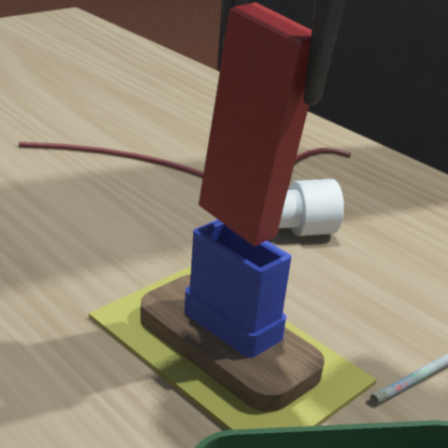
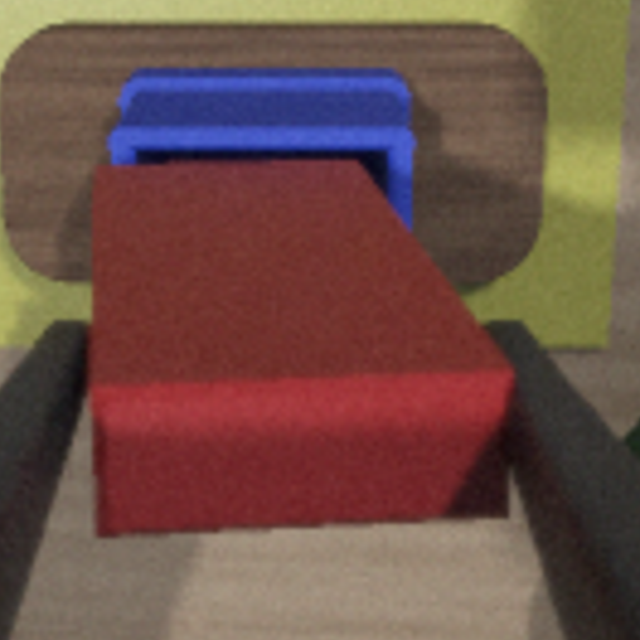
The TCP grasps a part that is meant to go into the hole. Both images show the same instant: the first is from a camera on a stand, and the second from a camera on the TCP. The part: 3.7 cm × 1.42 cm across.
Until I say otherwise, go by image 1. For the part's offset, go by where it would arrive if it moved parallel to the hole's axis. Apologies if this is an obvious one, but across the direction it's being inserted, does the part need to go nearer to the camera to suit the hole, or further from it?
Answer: nearer

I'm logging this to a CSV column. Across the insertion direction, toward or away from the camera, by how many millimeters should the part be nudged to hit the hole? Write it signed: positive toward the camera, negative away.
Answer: 3.8

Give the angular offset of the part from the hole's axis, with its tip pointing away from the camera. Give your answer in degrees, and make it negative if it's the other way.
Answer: 4

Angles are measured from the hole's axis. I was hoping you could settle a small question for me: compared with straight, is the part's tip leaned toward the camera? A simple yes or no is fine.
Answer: No

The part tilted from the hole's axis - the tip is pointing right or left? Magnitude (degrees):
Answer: left, 5°

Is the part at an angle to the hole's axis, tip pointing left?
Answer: yes
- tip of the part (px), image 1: [236, 222]
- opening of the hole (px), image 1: [241, 242]
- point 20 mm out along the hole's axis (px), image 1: [245, 204]
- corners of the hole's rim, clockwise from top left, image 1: [202, 230], [224, 221], [282, 255], [260, 266]
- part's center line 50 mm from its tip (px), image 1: [256, 123]
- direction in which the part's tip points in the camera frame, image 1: [-0.14, 0.76, 0.63]
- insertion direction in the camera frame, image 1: [-0.06, 0.82, 0.57]
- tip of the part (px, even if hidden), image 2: [226, 209]
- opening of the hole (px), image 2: [262, 200]
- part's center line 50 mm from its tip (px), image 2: [259, 313]
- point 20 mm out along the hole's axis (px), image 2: [259, 233]
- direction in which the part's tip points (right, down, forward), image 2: [-0.11, -0.30, 0.95]
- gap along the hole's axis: 8.2 mm
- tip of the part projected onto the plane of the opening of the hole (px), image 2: [228, 196]
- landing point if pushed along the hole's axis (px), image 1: [234, 237]

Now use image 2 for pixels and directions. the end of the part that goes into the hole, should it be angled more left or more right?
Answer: right
